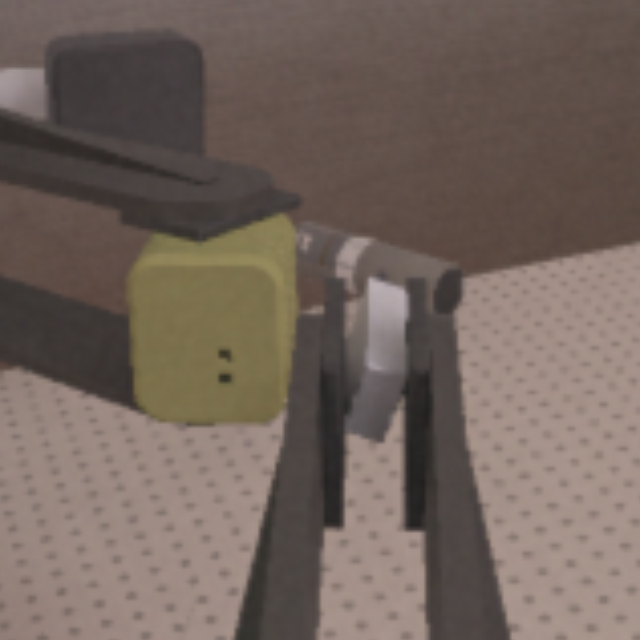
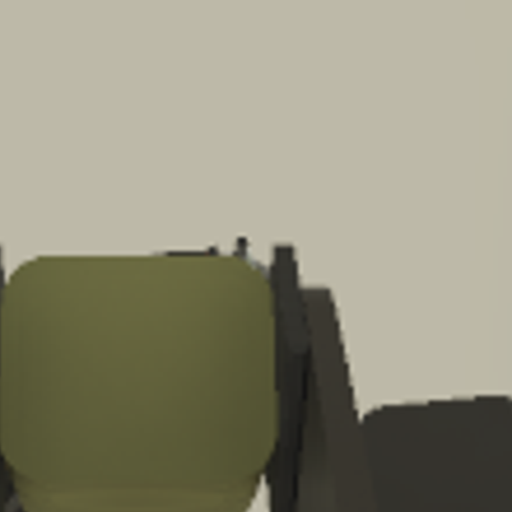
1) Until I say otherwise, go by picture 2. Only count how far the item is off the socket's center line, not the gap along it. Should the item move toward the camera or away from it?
toward
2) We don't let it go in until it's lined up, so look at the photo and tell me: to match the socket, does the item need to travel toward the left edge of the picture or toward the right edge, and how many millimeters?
Toward the left edge, 12 mm
